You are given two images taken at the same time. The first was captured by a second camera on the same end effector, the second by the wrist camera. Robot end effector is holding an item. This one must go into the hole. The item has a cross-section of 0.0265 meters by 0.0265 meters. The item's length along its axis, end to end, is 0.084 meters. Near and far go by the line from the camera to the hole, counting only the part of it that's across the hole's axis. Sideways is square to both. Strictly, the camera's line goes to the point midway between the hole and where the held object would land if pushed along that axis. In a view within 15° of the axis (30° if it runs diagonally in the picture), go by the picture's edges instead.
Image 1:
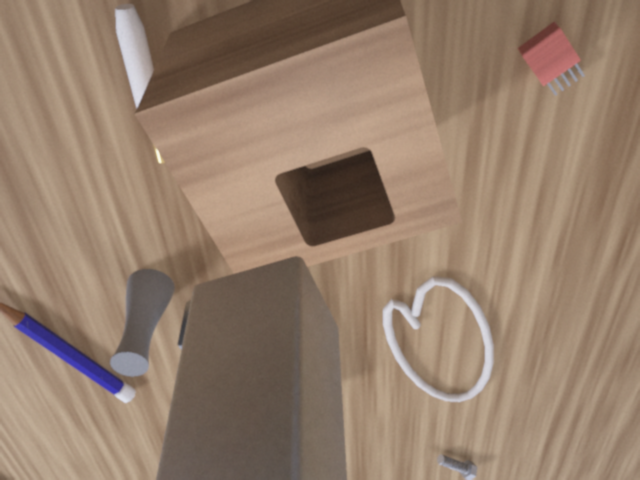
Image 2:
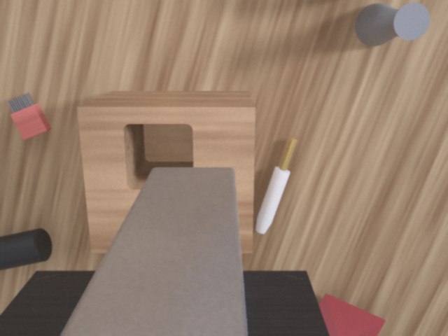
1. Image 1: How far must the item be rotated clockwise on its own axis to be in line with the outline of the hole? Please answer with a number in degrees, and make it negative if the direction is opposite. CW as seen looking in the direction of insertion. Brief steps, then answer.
Across its tip, its midline runs from (216, 323) to (321, 294)
Matched to the hole, that would run from (216, 323) to (321, 294)
So it's rolled about 0°
Answer: 0

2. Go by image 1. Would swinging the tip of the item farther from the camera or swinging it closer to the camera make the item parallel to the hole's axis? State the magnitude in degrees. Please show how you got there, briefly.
If it were straight, the item would be seen about 46° from end-on
It's seen about 46° from end-on
Its rear end leans 46 - 46 = 0°
Answer: 0°

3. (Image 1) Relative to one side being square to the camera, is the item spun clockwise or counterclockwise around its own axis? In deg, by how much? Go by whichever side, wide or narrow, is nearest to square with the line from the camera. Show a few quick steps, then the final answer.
Across its tip, its midline runs from (216, 323) to (321, 294)
Square to the camera, that would run from (211, 306) to (324, 312)
So it's rolled about 25° counterclockwise
Answer: counterclockwise, 25°

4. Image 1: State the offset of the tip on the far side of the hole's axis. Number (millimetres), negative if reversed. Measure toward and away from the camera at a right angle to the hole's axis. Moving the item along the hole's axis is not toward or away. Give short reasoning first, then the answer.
Image 1: tip at (268, 309), hole at (336, 199)
Image 2: tip at (193, 206), hole at (159, 157)
Let g be the gap along the axis, d the offset away from image 1's camera, and s the offset to the right in image 1
s ≈ -17.7 mm
In image 1 it looks 24.3 mm out along the axis: 0.59 g + 0.8 d + 0.07 s = 24.3
In image 2 it looks 8.6 mm out along the axis: 0.3 g - 0.94 d + 0.15 s = 8.6
Solving: g = 41.5 mm, d = 1.3 mm
Answer: 1.3
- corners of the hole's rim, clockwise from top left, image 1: (271, 176), (369, 144), (397, 222), (307, 248)
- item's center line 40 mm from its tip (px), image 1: (258, 467)
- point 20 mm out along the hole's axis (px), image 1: (339, 245)
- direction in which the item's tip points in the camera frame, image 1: [-0.02, -0.64, 0.77]
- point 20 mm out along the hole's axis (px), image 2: (151, 171)
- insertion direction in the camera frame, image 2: [0.00, -0.29, 0.96]
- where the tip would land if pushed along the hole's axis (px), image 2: (200, 169)
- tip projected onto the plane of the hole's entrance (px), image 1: (274, 203)
